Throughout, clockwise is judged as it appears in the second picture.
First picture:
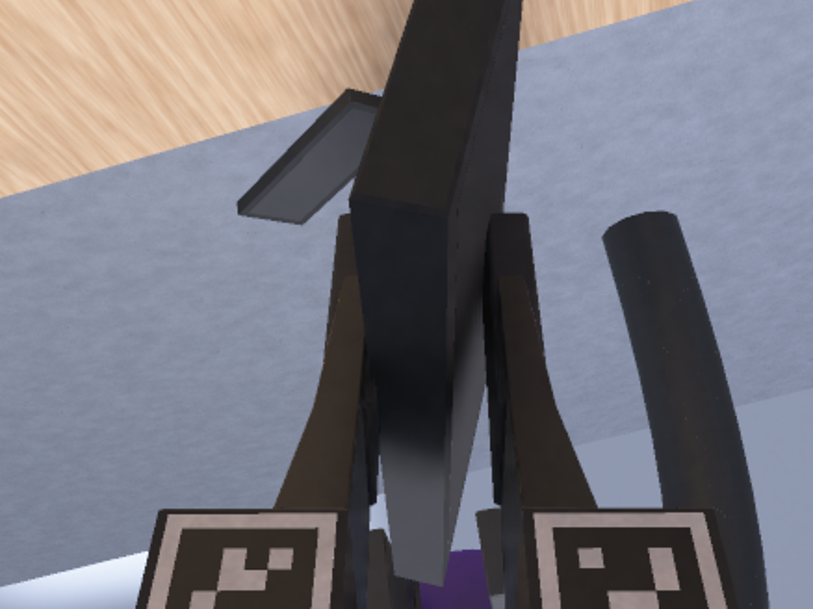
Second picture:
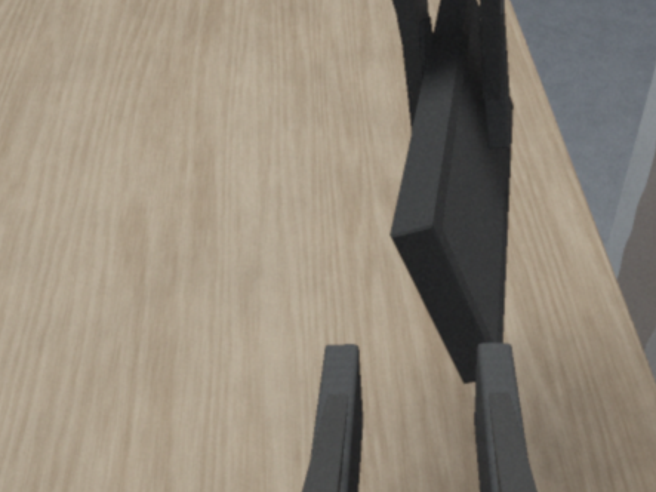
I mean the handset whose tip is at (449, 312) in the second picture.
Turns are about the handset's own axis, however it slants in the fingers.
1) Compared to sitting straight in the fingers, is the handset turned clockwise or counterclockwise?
Counterclockwise
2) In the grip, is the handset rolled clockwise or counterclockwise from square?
Counterclockwise
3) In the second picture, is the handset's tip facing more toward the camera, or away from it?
Toward
